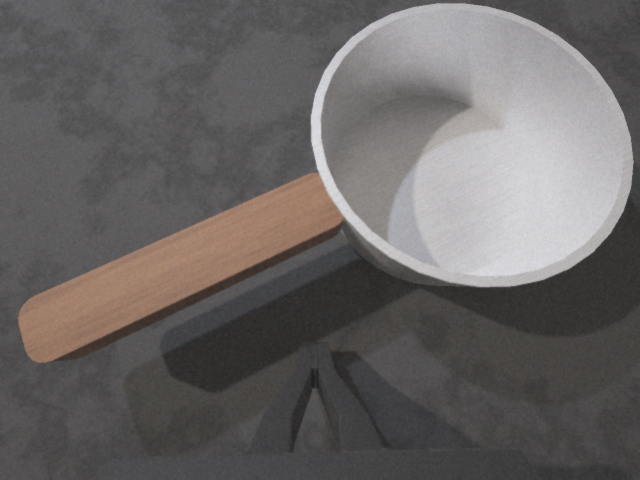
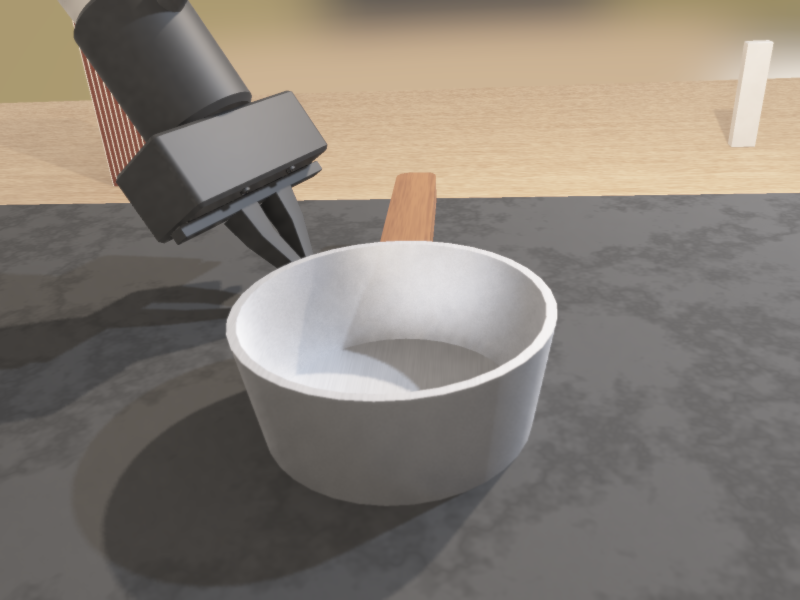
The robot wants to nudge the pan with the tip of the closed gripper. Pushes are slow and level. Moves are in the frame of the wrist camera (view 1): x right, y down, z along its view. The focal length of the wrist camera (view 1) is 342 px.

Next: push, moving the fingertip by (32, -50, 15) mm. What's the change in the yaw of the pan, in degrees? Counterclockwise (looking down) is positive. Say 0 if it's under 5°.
0

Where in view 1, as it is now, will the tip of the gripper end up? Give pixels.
(385, 230)

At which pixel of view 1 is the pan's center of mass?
(425, 173)

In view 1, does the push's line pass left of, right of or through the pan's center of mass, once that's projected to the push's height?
Through it

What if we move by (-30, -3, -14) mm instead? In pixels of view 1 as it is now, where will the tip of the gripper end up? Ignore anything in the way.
(233, 356)

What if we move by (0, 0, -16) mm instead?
(314, 366)
